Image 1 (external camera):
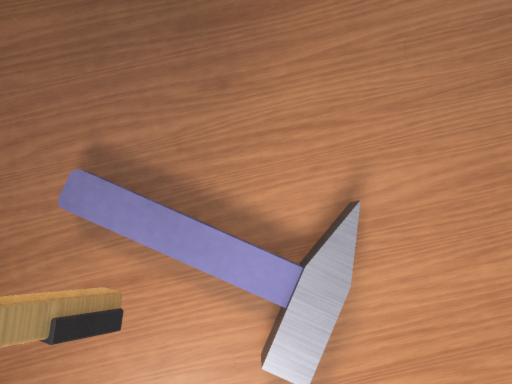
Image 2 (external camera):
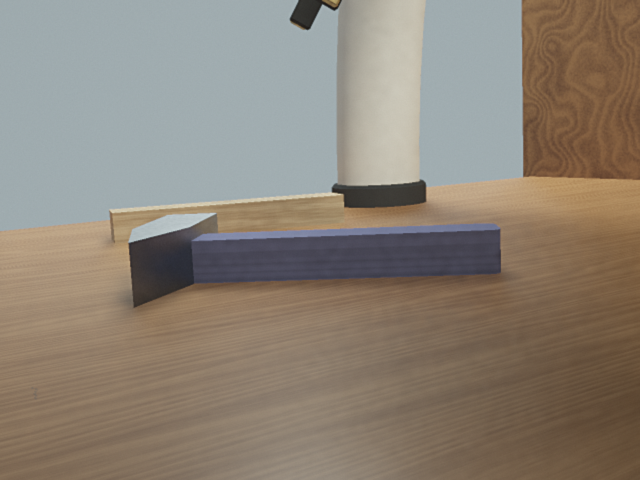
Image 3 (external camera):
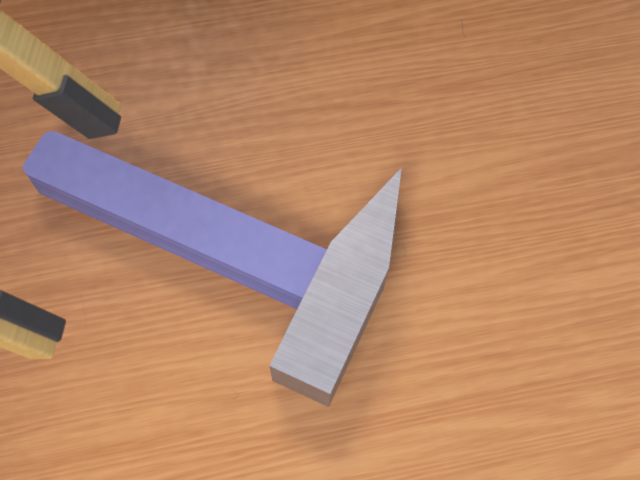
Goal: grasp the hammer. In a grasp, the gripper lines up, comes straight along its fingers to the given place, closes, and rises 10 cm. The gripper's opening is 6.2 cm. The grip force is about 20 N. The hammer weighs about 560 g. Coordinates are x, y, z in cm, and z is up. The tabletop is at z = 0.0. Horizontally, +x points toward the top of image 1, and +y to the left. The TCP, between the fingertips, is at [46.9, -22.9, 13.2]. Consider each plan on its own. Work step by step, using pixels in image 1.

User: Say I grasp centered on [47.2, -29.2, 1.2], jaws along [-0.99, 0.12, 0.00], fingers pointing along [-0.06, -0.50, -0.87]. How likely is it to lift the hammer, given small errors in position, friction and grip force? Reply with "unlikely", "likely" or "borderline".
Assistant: Open fingertips: [268, 379] and [281, 273]
Their height above the table: 1.2 cm
Way in: a finger hits the hammer at [263, 271].
Answer: unlikely

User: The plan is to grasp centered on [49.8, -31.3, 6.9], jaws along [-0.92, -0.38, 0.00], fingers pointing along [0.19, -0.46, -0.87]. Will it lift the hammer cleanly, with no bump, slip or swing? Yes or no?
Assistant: Open fingertips: [298, 237] and [350, 361]
Their height above the table: 6.9 cm
Way in: clear.
Between the pads: nothing. They close 4.4 cm short of it.
Answer: No
